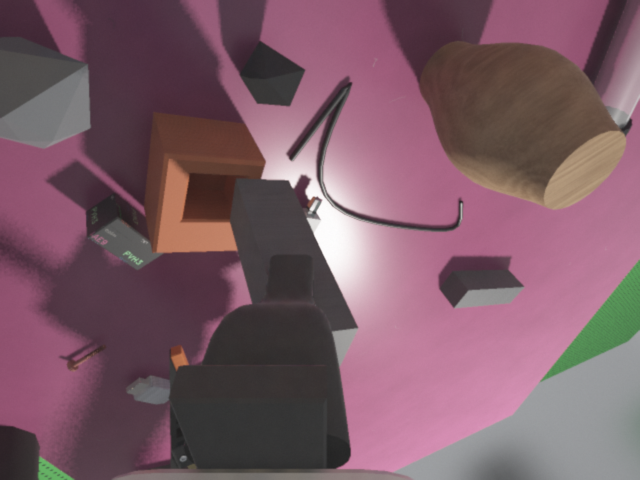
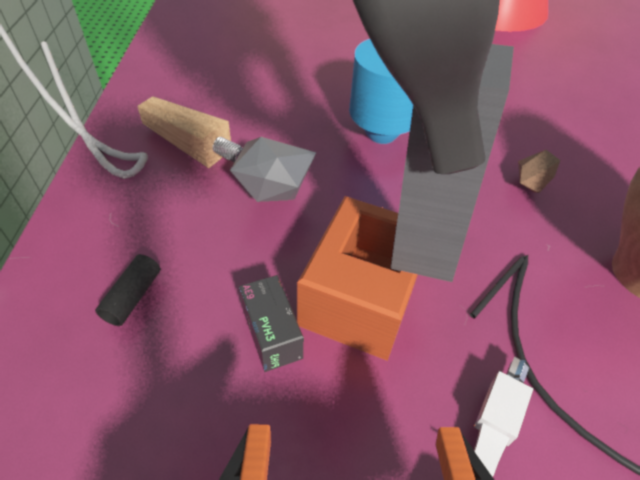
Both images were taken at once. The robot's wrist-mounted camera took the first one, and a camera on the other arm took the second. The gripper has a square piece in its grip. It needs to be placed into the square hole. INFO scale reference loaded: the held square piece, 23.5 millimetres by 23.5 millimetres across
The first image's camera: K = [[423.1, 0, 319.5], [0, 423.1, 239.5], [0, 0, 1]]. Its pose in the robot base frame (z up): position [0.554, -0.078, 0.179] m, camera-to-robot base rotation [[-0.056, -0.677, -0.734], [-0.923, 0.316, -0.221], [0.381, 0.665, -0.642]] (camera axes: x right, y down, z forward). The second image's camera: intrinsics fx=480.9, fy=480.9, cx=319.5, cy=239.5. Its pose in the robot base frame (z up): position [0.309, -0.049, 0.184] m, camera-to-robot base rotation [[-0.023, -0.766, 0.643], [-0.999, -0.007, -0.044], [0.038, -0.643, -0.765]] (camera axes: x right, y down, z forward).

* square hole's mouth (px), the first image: [214, 199]
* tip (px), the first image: [258, 201]
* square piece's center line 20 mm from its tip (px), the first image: [269, 230]
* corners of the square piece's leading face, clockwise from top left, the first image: [235, 178], [288, 179], [279, 221], [229, 221]
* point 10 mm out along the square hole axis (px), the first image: [219, 213]
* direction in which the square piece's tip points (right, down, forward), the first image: [-0.32, -0.67, 0.68]
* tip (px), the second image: [426, 252]
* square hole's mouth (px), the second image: [378, 239]
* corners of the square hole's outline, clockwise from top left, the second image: [361, 212], [414, 229], [398, 270], [341, 251]
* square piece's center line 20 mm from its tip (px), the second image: [433, 217]
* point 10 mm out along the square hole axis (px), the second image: [382, 223]
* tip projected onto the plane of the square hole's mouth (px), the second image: [425, 254]
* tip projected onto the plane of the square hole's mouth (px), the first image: [258, 199]
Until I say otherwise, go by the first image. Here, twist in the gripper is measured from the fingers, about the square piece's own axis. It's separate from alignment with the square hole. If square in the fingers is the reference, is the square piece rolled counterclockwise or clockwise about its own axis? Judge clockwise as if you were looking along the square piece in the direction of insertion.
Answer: clockwise
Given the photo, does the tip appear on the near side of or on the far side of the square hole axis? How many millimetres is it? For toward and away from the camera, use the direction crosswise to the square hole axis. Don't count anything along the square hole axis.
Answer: 9.3 mm to the far side
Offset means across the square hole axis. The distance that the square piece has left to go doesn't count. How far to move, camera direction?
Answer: 9.3 mm toward the camera.
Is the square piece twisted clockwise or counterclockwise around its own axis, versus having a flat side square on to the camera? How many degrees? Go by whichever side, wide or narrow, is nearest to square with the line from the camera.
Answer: 25 degrees clockwise
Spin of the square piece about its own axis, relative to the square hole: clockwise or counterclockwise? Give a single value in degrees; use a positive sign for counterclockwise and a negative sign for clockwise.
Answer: 5
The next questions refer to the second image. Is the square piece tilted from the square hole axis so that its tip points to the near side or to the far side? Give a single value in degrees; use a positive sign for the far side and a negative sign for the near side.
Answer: 0
